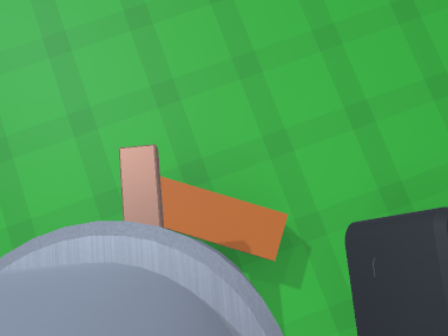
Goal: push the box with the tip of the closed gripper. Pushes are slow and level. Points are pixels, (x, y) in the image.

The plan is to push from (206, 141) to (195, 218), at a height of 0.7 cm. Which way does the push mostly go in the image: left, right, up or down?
down

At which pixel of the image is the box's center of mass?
(216, 219)

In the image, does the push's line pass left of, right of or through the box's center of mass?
Left of it

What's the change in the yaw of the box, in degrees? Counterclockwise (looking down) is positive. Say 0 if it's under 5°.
36
